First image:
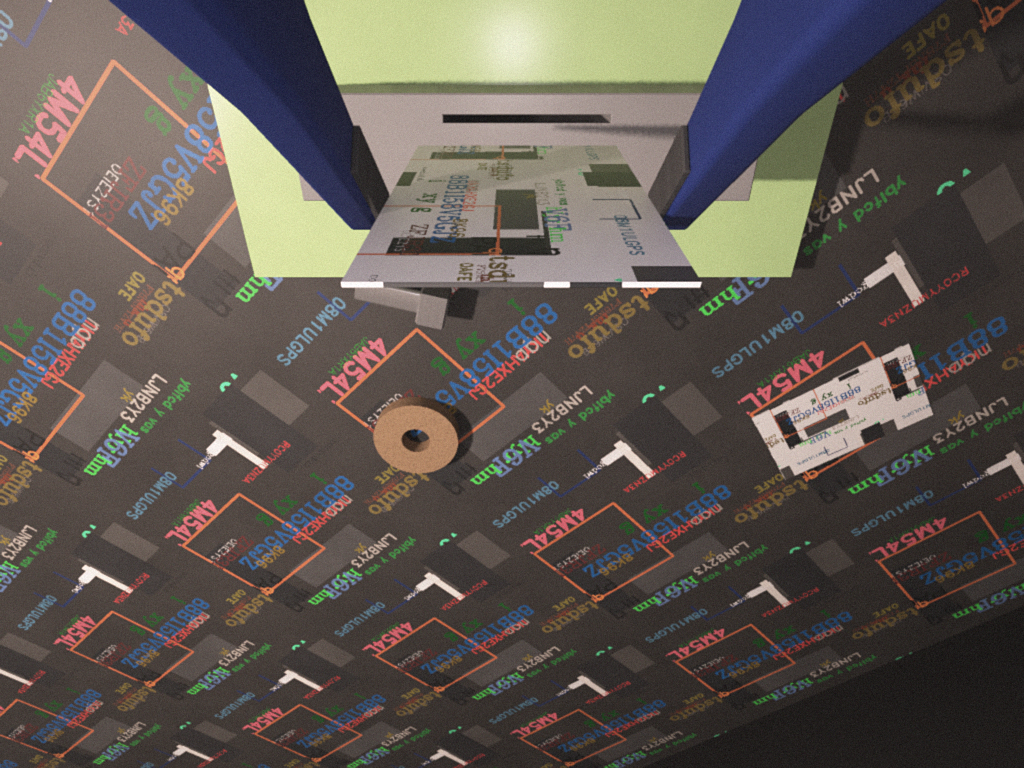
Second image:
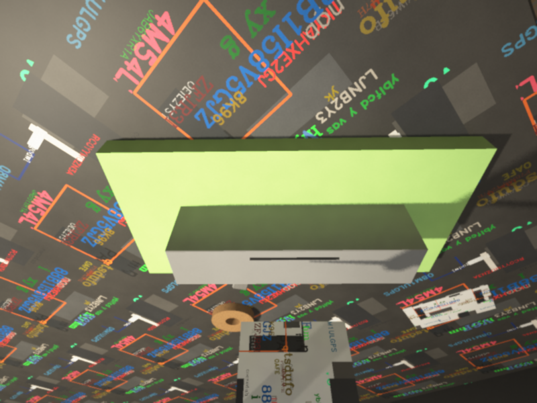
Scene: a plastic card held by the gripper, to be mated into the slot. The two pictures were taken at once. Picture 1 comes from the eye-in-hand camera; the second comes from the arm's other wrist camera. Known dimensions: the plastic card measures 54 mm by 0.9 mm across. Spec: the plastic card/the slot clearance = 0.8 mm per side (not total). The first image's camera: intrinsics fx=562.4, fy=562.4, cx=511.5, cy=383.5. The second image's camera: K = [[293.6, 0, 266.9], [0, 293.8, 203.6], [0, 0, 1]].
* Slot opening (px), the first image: (527, 118)
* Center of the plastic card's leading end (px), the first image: (517, 146)
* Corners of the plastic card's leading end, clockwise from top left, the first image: (423, 145), (610, 145), (610, 148), (423, 148)
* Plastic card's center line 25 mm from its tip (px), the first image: (517, 172)
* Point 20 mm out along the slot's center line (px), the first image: (528, 126)
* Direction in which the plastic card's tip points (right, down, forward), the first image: [0.00, -0.58, 0.81]
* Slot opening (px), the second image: (294, 258)
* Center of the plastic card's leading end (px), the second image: (292, 321)
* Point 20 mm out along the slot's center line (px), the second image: (297, 286)
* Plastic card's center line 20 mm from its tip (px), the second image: (295, 363)
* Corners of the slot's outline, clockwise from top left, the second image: (249, 257), (340, 257), (339, 259), (250, 260)
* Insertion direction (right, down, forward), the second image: [0.01, -0.65, 0.76]
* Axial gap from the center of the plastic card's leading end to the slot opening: 39.2 mm
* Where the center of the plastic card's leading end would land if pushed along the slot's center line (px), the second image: (289, 262)
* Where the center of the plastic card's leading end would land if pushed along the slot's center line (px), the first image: (516, 128)
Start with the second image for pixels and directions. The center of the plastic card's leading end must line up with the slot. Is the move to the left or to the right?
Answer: Right
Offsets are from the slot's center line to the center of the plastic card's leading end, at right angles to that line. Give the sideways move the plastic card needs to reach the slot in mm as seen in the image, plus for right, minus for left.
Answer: +3.8 mm
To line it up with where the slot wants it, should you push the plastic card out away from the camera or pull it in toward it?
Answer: Pull in
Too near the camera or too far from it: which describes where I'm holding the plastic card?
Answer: Too far from it.
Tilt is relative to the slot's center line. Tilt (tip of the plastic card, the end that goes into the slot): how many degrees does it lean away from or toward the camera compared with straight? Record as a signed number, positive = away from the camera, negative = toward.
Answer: -5°
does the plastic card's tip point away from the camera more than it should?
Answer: no
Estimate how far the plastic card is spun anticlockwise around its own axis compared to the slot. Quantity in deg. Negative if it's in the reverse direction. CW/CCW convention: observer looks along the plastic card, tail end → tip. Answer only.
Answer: 0
